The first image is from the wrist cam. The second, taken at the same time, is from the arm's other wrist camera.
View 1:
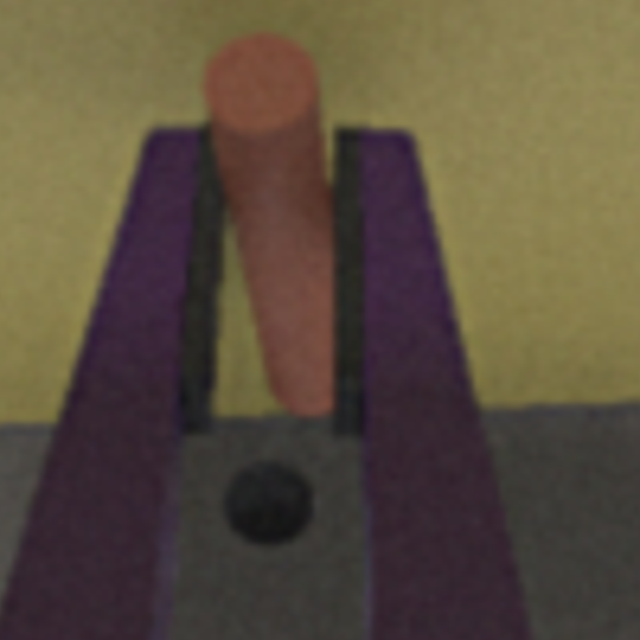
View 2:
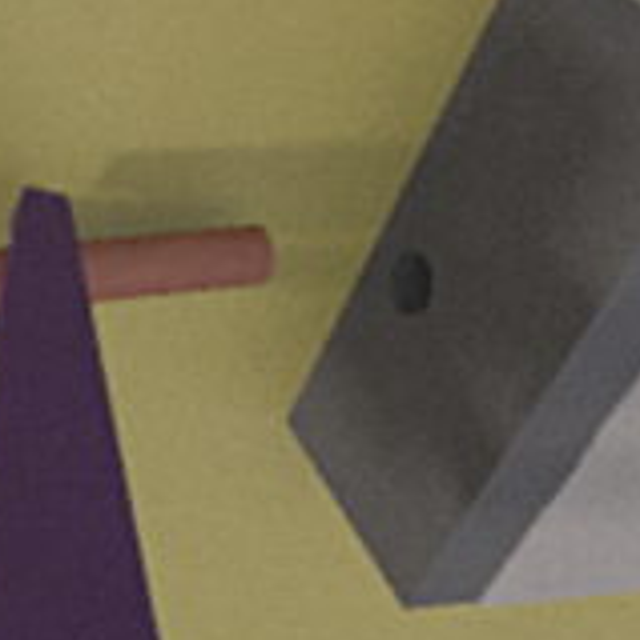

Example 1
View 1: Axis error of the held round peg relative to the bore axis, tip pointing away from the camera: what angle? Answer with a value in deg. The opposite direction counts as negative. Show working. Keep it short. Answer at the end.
If it were straight, the held round peg would be seen about 28° from end-on
It's seen about 24° from end-on
Its tail end leans 28 - 24 = 4° toward the camera, so its tip points away from the camera
Final answer: +4
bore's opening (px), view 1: (269, 503)
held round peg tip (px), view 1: (310, 374)
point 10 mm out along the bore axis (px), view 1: (267, 459)
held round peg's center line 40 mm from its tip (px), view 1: (270, 143)
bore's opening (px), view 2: (410, 283)
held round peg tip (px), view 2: (257, 254)
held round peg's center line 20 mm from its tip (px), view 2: (116, 268)
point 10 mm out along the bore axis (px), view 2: (349, 282)
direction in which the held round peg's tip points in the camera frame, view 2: [0.93, -0.09, 0.37]
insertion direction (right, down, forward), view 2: [0.93, 0.01, 0.37]
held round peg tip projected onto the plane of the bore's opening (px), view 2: (420, 257)
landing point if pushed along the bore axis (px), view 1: (308, 495)
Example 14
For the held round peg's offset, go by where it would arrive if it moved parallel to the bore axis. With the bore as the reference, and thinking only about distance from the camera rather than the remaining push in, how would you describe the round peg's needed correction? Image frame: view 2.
Further from the camera
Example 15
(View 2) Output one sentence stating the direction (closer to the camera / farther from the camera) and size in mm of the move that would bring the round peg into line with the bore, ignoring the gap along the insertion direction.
Move it 1.9 mm farther from the camera.
